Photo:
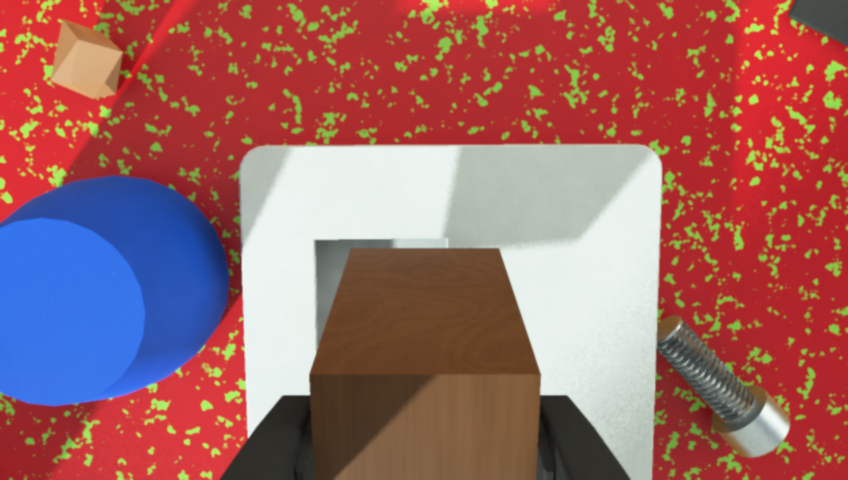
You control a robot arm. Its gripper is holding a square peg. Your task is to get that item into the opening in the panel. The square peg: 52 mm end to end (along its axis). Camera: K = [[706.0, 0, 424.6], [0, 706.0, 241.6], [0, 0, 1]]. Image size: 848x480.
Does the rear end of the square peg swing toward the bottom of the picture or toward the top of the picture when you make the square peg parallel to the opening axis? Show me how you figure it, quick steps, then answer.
Tip at [425, 316]
50 mm back along its center line: [425, 466]
If it were straight, that would be at [443, 401]
The difference has a component of 67.1 px toward the bottom of the picture
At about 7.4 px/mm, that's 67.1 / 7.4 = 9.1 mm
Its rear end leans asin(9.1 / 50) = 10° that way, so its tip points toward the top of the picture
So: up

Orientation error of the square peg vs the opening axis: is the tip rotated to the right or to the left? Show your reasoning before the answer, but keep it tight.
Tip at [425, 316]
50 mm back along its center line: [425, 466]
If it were straight, that would be at [443, 401]
The difference has a component of 17.9 px to the left
At about 7.68 px/mm, that's 17.9 / 7.68 = 2.3 mm
Its rear end leans asin(2.3 / 50) = 3° that way, so its tip points to the right
So: right

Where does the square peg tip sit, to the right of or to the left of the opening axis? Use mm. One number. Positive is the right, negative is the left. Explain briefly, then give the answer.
Tip at [425, 316], opening at [381, 304]
Gap along the axis ≈ 17.1 mm
Pushed straight in, it lands at [421, 299]
Its miss has a component of 39.8 px to the right
Scale that way ≈ 4.49 px/mm
Offset = 39.8 / 4.49 = 8.9 mm
So: 8.9

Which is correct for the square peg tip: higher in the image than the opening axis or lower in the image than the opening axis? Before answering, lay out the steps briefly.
Tip at [425, 316], opening at [381, 304]
Gap along the axis ≈ 17.1 mm
Pushed straight in, it lands at [421, 299]
Its miss has a component of 4.7 px toward the top of the picture
Scale that way ≈ 4.41 px/mm
Offset = 4.7 / 4.41 = 1.1 mm
So: higher

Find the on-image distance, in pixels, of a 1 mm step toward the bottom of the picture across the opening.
4.4

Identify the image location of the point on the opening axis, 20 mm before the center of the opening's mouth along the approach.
[380, 325]

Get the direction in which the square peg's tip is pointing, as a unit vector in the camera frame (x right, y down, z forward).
[0.00, -0.29, 0.96]

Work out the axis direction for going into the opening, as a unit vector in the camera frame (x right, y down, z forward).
[-0.05, -0.11, 0.99]

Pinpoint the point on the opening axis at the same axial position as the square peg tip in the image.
[380, 322]
